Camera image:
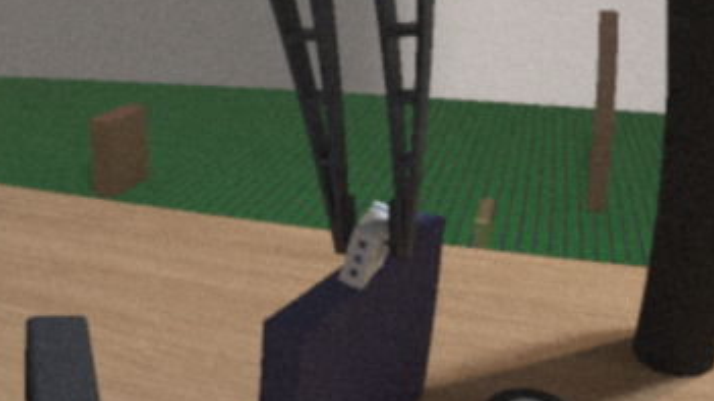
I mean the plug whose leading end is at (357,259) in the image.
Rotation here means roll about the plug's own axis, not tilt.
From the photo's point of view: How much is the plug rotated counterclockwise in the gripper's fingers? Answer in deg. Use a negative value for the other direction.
-19
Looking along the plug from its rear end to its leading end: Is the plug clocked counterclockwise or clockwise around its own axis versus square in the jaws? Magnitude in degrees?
counterclockwise, 19°
